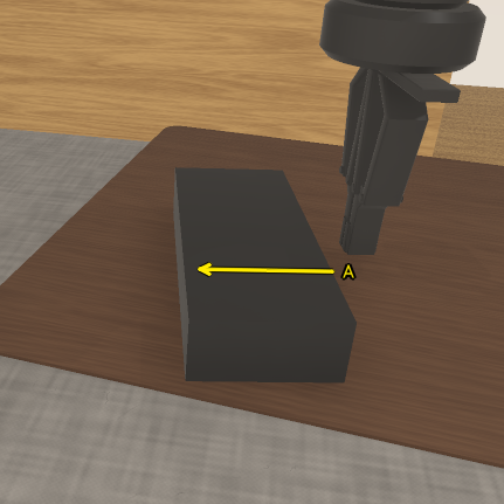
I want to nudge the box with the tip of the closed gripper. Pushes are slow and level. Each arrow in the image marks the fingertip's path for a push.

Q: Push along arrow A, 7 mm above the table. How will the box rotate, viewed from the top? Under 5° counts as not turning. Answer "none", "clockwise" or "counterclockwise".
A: none
